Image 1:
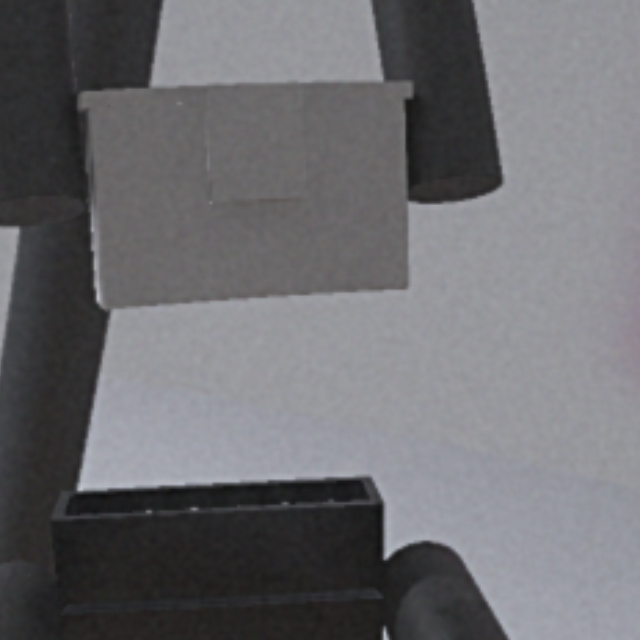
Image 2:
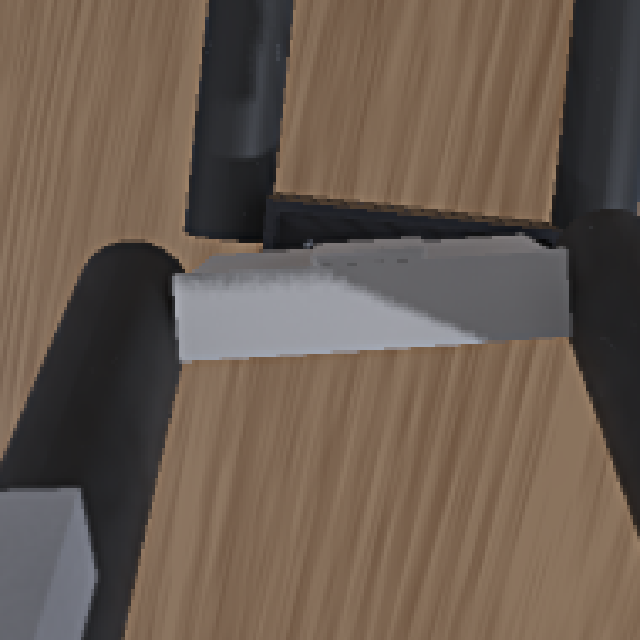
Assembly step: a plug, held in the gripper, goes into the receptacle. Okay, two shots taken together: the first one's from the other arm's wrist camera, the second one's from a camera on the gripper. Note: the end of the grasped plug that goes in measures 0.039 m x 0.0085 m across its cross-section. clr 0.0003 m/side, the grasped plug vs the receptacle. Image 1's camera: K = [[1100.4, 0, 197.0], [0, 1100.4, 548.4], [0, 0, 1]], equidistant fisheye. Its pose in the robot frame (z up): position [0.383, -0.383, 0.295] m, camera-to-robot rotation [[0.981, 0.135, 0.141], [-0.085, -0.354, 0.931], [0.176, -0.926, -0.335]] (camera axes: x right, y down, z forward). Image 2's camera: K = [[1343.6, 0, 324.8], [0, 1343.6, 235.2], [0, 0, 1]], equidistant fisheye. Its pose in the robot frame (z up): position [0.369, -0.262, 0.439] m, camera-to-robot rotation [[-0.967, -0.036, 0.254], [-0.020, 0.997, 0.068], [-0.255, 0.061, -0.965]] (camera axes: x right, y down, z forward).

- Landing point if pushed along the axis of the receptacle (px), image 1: [261, 492]
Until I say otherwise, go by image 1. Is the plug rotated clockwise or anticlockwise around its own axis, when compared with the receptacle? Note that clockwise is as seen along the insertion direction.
Anticlockwise
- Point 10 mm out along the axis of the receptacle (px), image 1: [212, 423]
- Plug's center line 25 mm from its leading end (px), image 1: [244, 96]
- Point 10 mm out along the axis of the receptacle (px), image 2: [415, 264]
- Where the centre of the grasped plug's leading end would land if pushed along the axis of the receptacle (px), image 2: [369, 259]
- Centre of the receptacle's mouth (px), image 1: [216, 496]
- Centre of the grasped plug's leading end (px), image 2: [370, 279]
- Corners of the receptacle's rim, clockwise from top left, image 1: [70, 494], [361, 479], [371, 500], [63, 516]
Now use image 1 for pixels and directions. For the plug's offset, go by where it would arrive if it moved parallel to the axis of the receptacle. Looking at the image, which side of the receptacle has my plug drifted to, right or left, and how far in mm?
Right, 6.0 mm
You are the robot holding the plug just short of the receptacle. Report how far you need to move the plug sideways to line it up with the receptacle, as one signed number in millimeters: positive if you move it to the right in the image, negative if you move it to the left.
-6.0 mm
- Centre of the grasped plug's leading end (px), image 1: [253, 293]
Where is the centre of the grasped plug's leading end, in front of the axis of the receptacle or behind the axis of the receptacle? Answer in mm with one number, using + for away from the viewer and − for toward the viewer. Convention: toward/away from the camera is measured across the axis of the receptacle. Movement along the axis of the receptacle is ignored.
1.0
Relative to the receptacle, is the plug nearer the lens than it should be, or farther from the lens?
Farther
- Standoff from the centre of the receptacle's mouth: 26.4 mm
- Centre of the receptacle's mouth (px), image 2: [412, 257]
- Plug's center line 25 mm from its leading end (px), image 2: [372, 305]
